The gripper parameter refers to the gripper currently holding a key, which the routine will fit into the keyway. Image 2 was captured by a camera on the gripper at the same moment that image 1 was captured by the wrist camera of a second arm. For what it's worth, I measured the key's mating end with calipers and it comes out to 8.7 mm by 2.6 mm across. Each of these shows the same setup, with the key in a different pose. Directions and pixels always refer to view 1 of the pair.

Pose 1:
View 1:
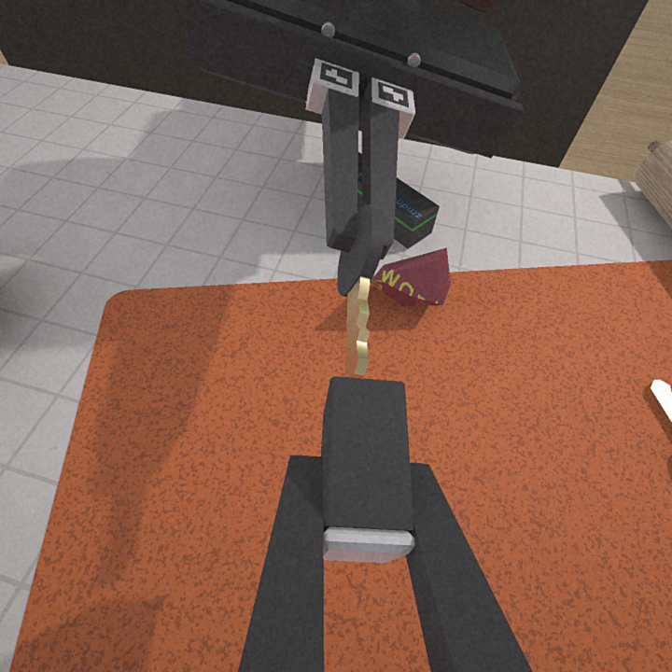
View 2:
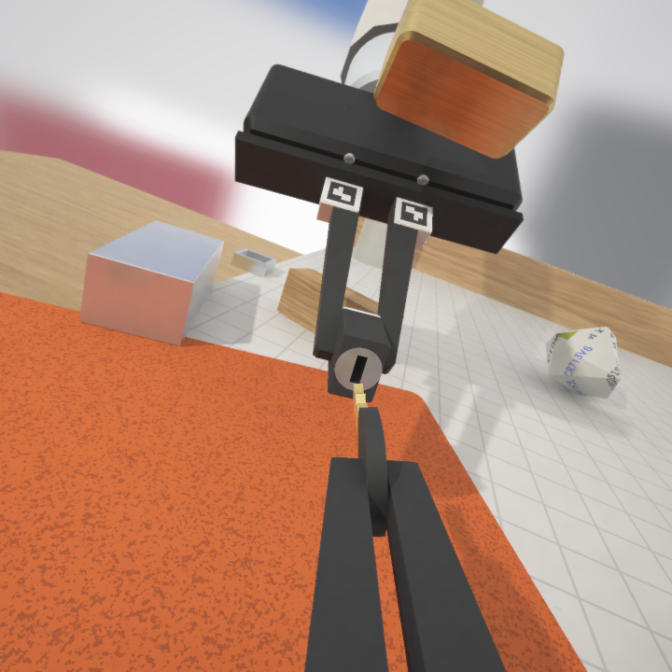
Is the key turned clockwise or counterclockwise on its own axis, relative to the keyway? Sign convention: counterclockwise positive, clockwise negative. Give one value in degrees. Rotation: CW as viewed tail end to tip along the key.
16
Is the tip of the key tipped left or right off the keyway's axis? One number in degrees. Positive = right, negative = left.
0
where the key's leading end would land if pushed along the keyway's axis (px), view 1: (356, 406)

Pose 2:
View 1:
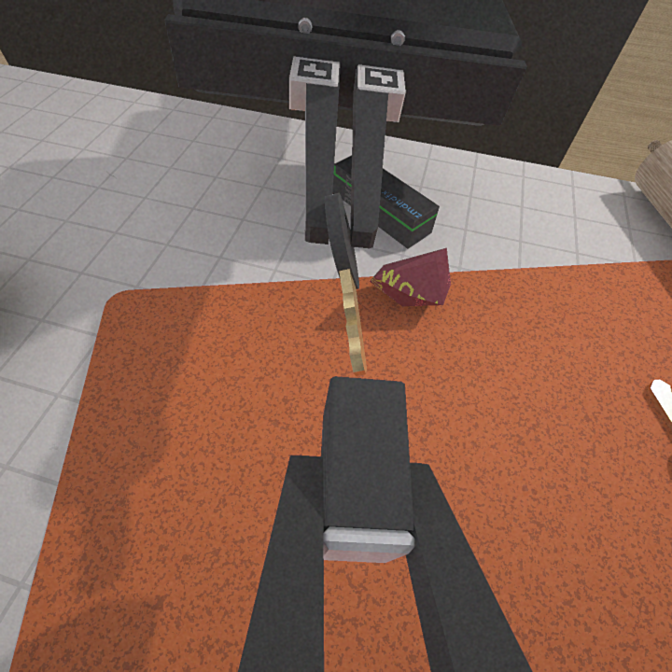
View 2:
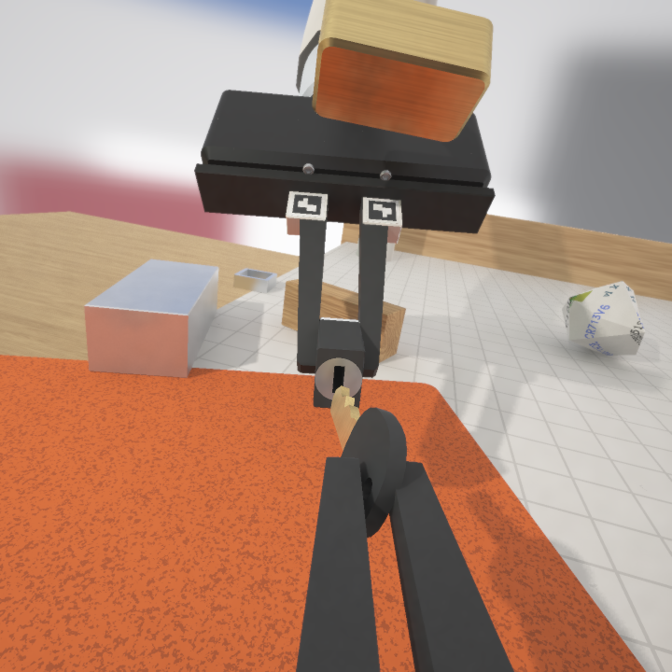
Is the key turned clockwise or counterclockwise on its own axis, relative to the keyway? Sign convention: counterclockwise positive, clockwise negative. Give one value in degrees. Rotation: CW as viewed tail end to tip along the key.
-19
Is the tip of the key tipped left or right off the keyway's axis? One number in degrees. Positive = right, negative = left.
7
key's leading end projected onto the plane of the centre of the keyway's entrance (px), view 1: (359, 402)
